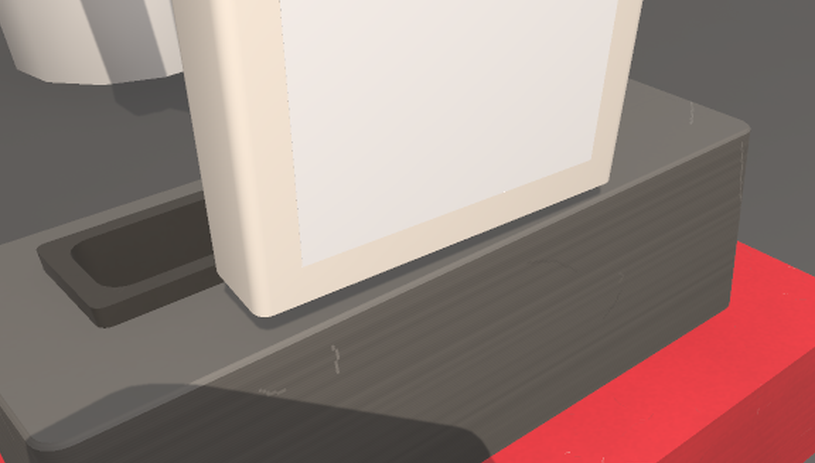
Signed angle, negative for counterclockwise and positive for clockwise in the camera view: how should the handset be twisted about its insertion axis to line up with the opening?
-2°
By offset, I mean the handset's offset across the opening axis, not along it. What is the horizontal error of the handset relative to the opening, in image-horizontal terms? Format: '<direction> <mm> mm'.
right 15 mm
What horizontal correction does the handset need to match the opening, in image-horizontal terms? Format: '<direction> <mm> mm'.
left 15 mm
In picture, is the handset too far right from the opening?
Yes
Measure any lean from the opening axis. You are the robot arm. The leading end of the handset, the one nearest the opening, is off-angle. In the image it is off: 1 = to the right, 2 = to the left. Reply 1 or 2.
2
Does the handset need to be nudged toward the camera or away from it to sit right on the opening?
Away from it
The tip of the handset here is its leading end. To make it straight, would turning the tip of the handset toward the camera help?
Yes
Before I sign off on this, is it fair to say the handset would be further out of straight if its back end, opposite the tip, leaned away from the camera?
No
